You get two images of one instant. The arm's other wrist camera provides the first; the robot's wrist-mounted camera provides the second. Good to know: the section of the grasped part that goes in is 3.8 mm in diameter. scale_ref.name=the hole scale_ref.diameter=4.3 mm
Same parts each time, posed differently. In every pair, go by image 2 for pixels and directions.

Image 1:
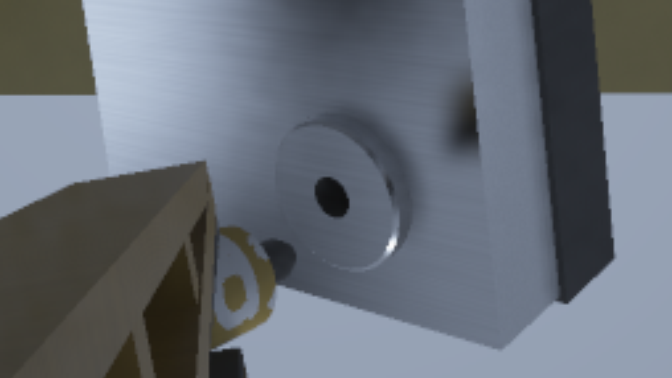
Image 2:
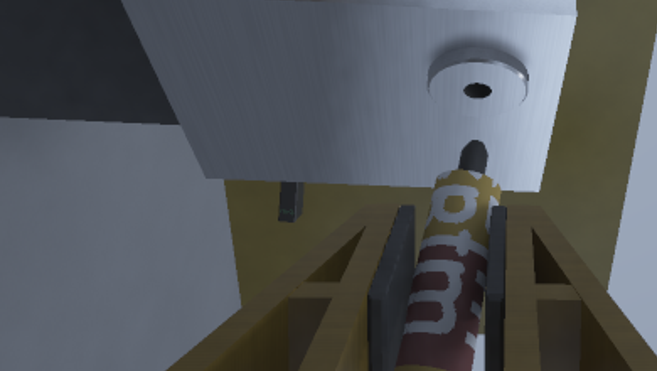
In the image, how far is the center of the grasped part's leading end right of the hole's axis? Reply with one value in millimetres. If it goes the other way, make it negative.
0.2

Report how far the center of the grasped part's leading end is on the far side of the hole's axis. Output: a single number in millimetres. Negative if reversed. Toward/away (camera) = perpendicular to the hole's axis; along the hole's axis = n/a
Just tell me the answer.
-3.7

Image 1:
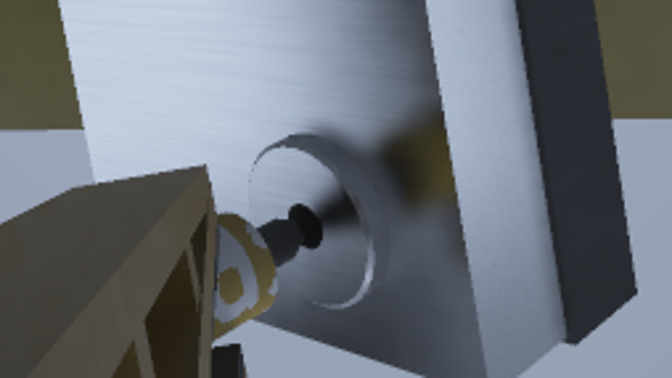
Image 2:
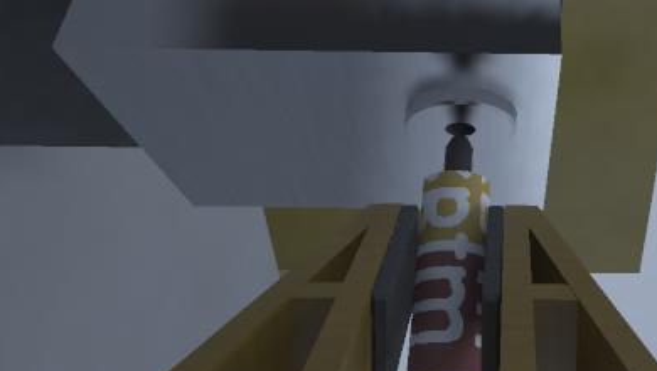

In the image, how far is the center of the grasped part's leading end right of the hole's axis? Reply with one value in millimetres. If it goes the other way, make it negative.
0.0

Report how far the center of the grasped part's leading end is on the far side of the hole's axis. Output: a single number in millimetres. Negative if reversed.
-0.1
